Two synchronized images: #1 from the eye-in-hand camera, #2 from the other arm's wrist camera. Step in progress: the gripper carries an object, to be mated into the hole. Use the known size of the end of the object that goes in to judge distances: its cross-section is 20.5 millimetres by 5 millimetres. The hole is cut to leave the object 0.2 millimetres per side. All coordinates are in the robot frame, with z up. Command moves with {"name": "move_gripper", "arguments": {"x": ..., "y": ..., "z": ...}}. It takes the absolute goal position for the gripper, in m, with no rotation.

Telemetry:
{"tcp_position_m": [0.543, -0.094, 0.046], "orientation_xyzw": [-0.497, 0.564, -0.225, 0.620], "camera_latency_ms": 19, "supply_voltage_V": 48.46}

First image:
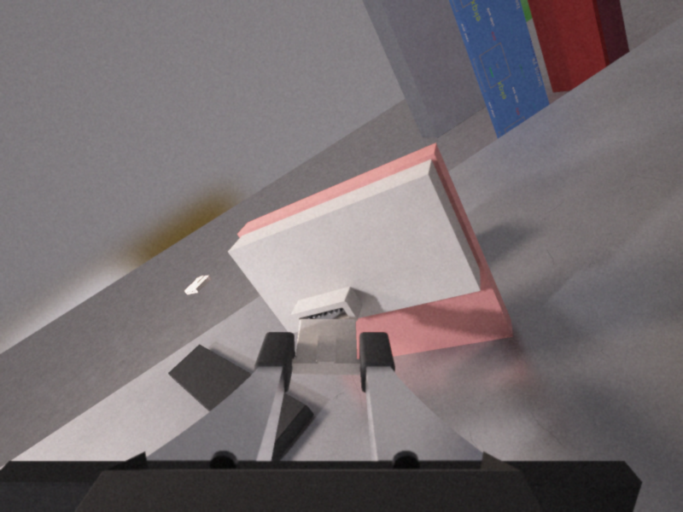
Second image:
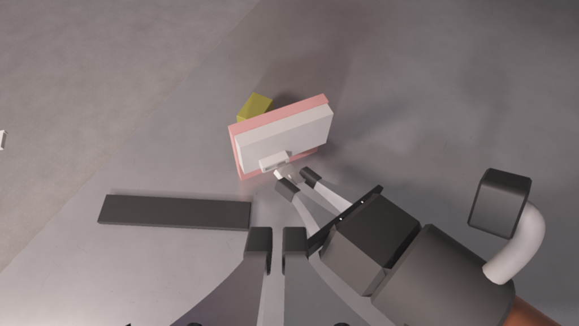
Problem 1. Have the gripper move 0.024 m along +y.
{"name": "move_gripper", "arguments": {"x": 0.543, "y": -0.070, "z": 0.046}}
